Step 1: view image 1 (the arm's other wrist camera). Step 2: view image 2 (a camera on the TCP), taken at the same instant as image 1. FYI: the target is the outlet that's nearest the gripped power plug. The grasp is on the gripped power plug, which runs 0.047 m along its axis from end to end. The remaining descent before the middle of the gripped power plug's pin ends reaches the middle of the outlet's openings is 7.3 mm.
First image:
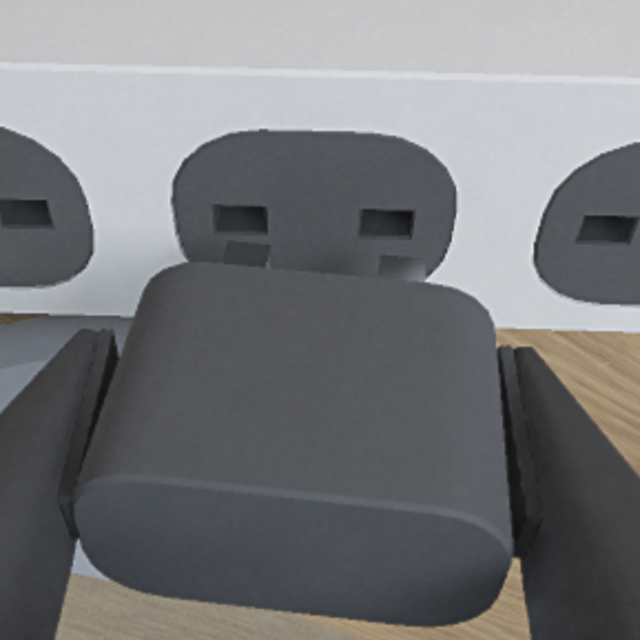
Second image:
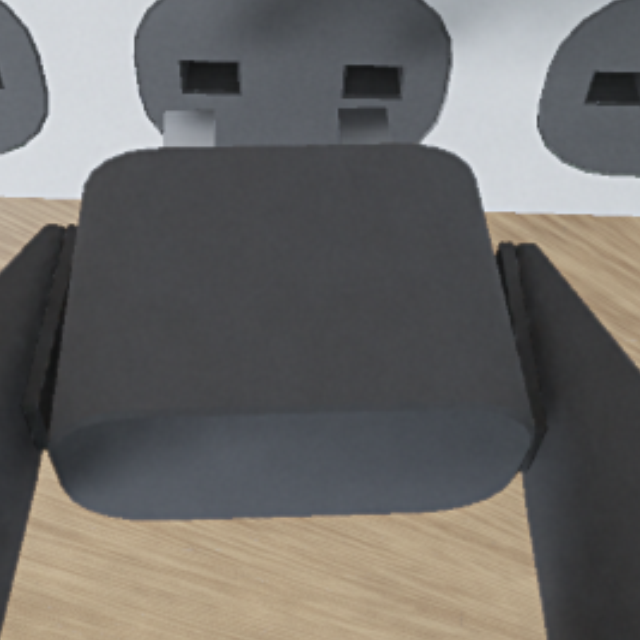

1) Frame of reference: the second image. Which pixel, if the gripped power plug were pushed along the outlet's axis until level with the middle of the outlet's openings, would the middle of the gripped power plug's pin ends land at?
[277, 79]
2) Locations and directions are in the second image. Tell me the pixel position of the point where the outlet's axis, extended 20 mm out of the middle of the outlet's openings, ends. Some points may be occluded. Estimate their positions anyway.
[287, 190]
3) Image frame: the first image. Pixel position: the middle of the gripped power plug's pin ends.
[325, 257]
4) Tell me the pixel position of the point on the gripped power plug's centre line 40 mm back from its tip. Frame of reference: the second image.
[289, 403]
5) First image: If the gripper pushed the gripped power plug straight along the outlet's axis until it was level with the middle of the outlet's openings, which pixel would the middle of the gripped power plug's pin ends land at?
[325, 222]
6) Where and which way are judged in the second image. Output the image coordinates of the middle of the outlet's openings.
[292, 80]
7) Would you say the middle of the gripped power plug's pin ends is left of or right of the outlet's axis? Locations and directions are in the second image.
Left
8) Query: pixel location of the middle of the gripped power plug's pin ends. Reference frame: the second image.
[275, 117]
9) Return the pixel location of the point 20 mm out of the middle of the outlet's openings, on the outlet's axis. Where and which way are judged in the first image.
[309, 324]
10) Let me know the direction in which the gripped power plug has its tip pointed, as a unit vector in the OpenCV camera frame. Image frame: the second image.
[-0.04, -0.74, 0.67]
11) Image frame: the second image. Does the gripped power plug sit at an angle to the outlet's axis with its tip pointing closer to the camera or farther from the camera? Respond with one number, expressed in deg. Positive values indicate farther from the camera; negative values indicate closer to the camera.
-3
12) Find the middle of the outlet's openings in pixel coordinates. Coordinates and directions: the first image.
[312, 222]
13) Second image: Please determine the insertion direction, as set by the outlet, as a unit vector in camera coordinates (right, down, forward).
[0.04, -0.71, 0.70]
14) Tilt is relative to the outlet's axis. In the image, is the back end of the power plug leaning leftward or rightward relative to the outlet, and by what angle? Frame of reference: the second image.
Rightward, 4°
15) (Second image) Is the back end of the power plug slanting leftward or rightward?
It slants rightward.
